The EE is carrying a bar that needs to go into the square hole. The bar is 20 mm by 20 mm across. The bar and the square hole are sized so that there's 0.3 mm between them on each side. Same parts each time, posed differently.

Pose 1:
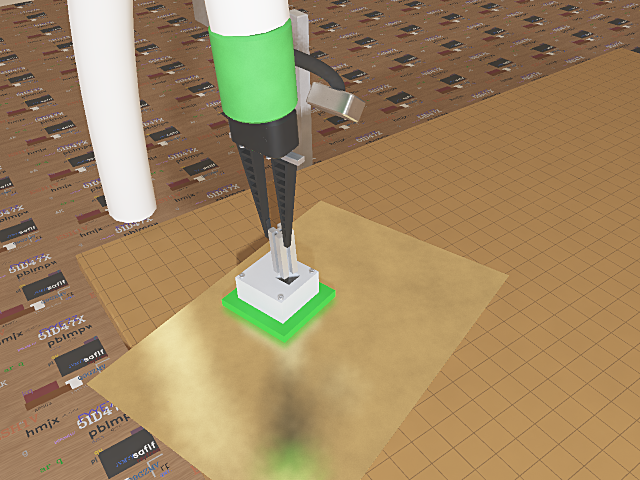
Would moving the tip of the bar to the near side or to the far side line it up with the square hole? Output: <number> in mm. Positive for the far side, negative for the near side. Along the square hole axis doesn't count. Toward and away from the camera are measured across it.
1.0
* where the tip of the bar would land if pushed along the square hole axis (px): (286, 277)

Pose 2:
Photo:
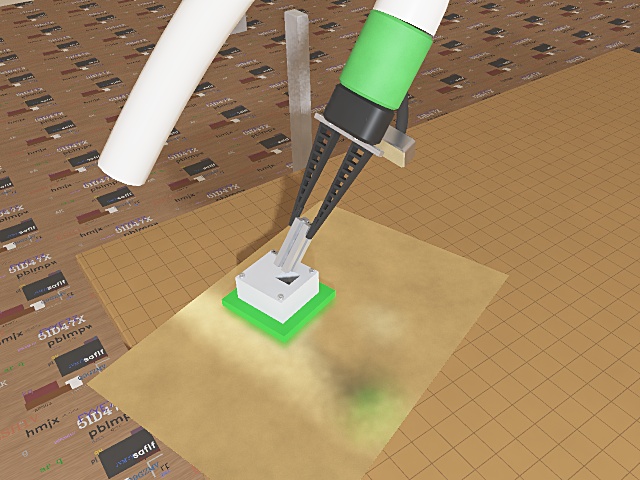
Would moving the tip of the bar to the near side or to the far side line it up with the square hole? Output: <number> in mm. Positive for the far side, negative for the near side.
-2.0
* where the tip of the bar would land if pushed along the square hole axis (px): (285, 275)

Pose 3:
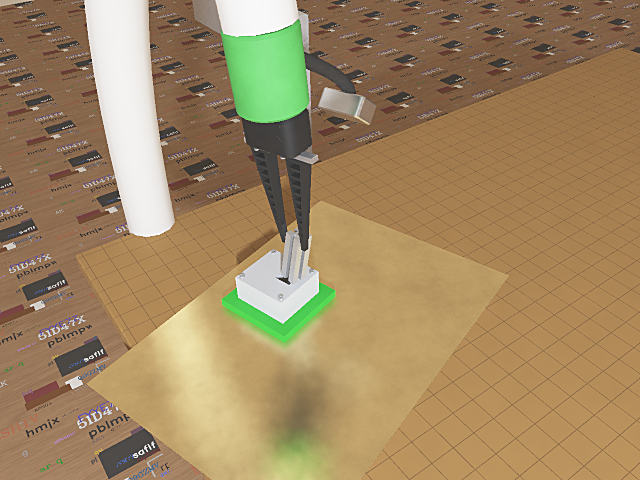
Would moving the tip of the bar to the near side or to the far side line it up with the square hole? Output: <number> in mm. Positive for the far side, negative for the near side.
2.8
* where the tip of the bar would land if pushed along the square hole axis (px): (293, 277)

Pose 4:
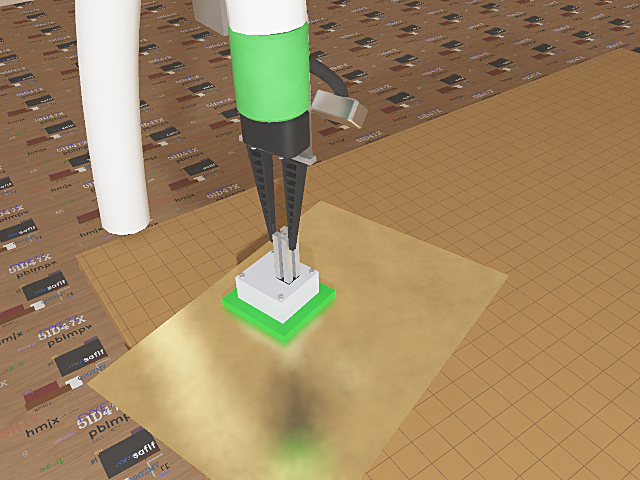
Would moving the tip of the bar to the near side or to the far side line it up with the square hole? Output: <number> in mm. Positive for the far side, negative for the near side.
0.0
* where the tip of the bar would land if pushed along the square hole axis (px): (288, 276)

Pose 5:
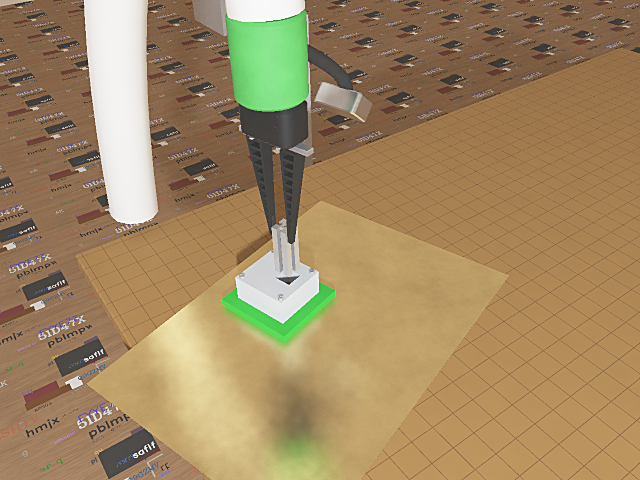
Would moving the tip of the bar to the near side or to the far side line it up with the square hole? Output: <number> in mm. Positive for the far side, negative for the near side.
0.0
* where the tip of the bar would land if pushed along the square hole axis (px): (288, 276)
